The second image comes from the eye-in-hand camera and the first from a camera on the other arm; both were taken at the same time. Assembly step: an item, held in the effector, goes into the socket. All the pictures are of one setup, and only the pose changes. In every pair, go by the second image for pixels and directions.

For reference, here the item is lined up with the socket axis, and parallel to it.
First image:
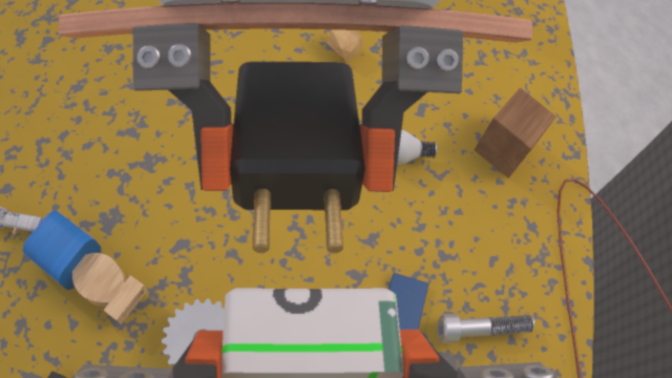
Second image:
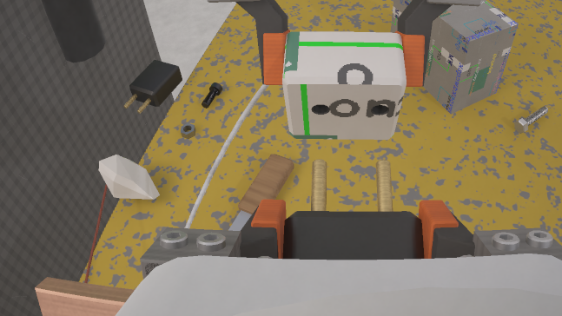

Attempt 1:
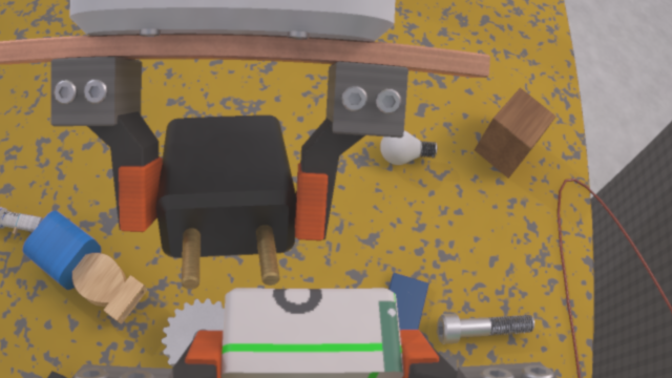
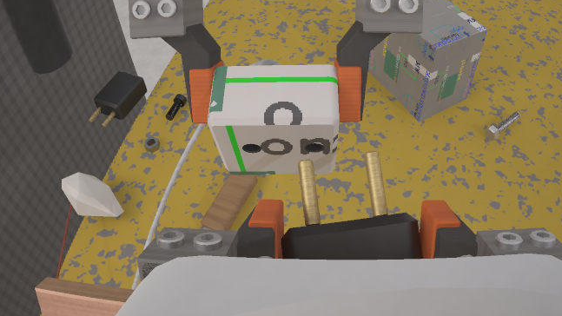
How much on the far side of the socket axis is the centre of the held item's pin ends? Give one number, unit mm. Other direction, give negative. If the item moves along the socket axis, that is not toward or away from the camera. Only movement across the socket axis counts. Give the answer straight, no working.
-5.8
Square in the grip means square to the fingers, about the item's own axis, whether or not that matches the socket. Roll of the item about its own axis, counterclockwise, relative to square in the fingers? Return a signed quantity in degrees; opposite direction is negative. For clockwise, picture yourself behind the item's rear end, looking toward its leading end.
0
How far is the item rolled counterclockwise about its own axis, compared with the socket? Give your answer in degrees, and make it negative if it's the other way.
+3
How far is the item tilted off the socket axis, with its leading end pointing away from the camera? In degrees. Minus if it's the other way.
-16
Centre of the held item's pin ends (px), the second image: x=338, y=156
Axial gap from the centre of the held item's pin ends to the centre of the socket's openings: 5.8 mm

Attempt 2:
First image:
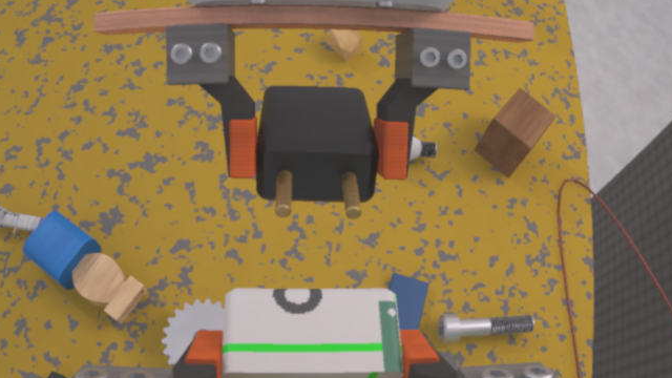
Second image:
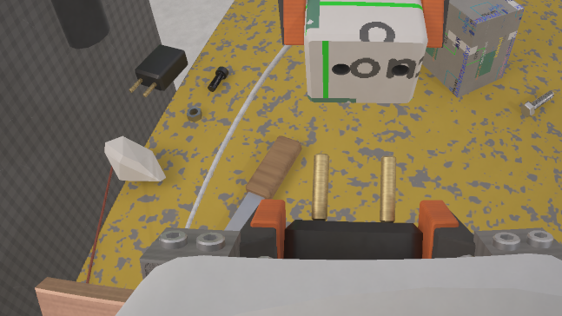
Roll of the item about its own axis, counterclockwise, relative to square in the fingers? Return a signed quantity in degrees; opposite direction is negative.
0
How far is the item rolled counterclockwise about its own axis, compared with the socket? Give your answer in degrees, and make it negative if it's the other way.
0
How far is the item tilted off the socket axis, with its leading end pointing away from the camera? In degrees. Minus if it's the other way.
-18
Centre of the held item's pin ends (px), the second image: x=355, y=155
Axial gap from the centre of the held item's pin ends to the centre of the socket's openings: 30.4 mm

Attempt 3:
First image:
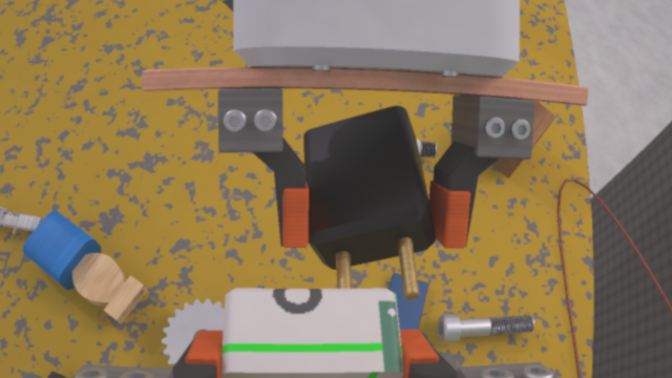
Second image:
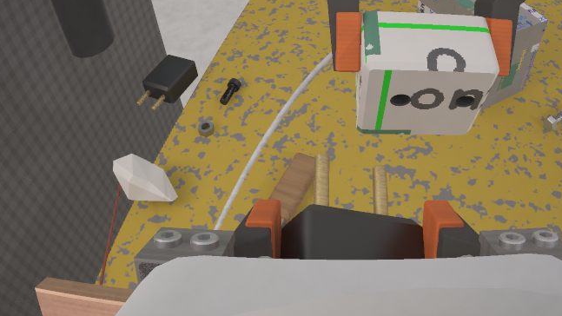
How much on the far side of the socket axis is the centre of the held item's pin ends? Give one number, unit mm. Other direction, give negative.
+12.6
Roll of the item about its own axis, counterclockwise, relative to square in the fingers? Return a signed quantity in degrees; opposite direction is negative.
-23
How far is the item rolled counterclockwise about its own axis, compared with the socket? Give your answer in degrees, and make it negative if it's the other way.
-23
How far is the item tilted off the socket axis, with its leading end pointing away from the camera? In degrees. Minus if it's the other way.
0
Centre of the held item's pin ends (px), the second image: x=351, y=161
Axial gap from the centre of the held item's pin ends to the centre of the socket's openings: 11.2 mm
